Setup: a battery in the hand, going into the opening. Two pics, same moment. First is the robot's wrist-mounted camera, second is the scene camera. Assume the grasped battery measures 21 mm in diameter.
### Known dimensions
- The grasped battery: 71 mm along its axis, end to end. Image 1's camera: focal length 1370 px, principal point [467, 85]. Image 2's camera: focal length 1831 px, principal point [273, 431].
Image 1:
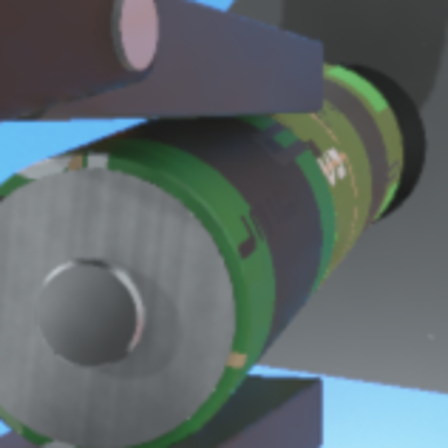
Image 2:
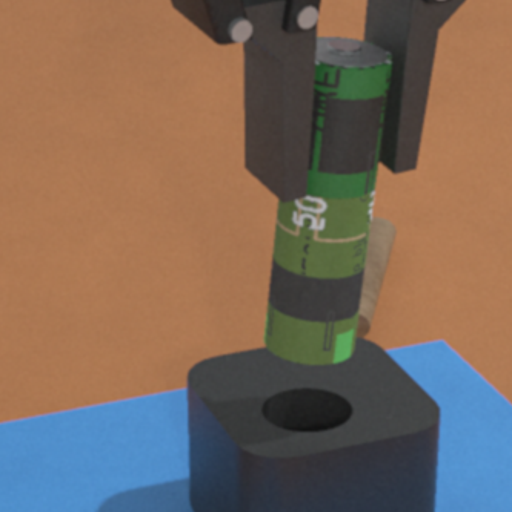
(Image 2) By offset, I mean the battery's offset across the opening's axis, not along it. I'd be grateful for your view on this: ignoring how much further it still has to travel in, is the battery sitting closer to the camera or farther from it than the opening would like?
closer
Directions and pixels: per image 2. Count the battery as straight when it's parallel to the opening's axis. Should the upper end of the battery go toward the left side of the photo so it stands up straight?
Yes
